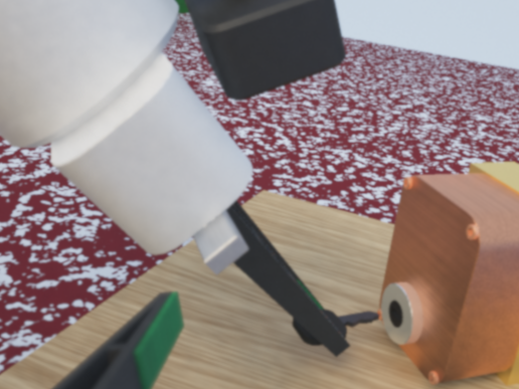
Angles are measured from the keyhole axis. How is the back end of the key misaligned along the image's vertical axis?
Tilted down
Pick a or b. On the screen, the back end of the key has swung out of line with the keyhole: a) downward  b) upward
a
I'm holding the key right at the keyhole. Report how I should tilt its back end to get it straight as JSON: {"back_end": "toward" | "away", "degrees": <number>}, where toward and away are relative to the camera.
{"back_end": "away", "degrees": 3.0}
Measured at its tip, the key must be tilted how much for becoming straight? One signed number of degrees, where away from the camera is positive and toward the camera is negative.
-3.0°
